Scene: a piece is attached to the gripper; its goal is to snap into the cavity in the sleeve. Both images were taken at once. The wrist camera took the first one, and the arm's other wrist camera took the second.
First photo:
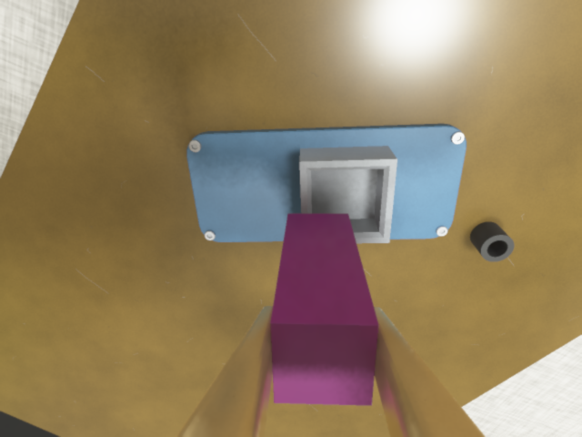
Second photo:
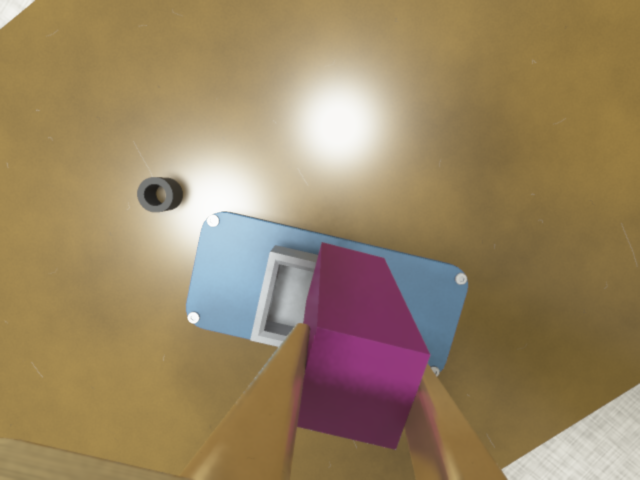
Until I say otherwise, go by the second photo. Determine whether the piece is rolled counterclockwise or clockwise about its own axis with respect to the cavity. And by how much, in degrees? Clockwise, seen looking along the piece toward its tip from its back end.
clockwise, 1°
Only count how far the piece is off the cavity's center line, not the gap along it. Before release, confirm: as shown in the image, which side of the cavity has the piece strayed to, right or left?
Right
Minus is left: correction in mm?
-18 mm
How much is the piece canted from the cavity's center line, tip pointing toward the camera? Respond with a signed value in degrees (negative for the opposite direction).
6
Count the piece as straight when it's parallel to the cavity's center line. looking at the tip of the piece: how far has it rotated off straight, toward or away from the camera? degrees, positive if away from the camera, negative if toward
-6°
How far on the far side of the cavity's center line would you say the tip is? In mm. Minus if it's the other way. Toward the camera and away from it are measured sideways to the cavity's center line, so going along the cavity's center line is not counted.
-13
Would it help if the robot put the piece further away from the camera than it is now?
Yes
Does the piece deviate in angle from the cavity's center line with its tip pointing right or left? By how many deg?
right, 1°
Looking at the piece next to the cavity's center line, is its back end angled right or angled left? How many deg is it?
left, 1°
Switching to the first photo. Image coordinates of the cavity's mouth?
(346, 204)
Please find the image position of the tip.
(317, 240)
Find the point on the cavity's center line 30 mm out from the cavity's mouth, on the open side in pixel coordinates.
(354, 237)
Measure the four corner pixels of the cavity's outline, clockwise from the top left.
(311, 172), (384, 170), (379, 234), (312, 235)
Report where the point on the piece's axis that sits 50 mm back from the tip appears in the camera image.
(320, 300)
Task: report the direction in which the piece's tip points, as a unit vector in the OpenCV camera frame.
[0.05, -0.37, 0.93]
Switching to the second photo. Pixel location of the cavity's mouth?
(305, 307)
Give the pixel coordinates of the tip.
(344, 279)
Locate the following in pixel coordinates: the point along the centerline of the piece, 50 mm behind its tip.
(350, 332)
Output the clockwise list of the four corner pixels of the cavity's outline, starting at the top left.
(278, 264), (348, 281), (331, 348), (263, 332)
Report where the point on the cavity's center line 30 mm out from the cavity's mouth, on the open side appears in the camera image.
(302, 331)
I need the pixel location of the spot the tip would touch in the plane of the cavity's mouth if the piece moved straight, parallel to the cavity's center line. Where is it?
(344, 277)
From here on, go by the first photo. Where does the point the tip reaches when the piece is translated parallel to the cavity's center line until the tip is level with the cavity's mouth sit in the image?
(317, 237)
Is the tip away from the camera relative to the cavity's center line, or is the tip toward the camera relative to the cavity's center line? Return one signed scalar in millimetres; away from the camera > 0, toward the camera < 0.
15
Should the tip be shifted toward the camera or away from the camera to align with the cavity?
toward
